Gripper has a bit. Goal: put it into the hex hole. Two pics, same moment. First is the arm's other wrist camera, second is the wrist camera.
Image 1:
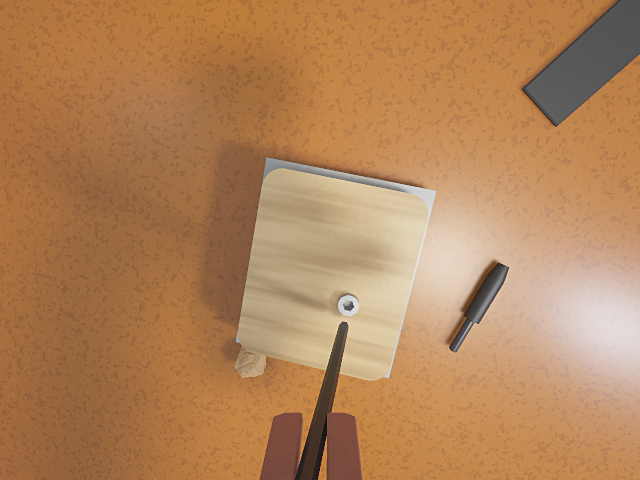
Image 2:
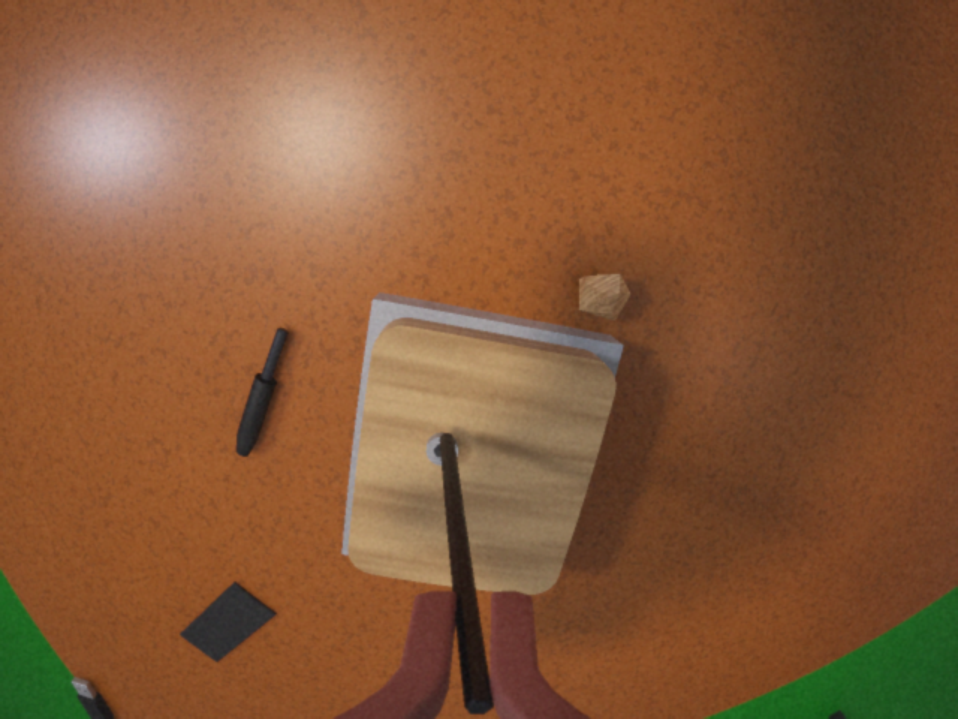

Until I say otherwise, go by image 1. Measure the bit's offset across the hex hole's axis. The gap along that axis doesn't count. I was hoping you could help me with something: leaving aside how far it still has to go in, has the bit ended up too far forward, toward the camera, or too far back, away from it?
back
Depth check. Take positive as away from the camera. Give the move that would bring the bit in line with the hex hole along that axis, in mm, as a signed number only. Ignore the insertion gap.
-6.4
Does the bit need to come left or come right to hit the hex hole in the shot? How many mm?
Right, 1.3 mm
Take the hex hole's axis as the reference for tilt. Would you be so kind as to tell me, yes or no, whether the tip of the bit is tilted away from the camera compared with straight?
Yes
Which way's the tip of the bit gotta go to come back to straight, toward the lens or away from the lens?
Toward
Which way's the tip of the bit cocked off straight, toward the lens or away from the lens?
Away
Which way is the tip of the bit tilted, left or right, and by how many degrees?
Right, 3 degrees
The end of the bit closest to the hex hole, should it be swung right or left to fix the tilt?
It should be swung left.
